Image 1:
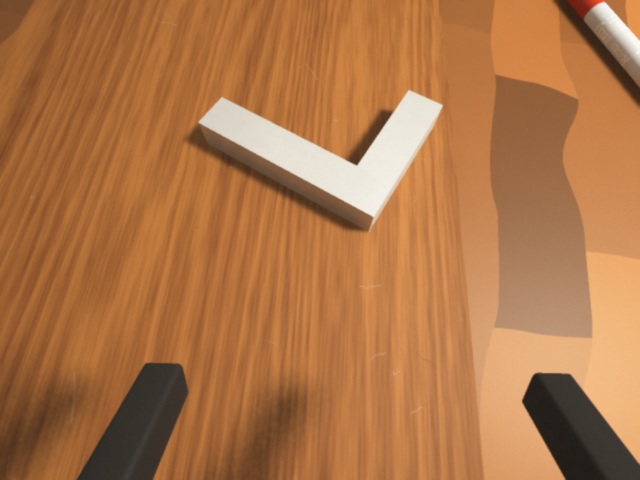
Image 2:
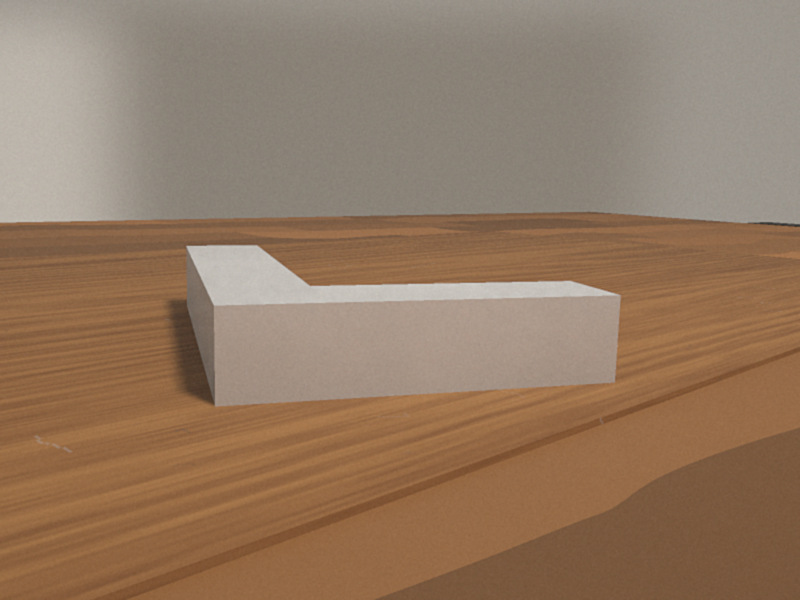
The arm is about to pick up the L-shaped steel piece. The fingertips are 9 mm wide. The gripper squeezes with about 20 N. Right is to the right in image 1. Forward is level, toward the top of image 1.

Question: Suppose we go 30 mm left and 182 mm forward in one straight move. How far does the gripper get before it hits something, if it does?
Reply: All the way
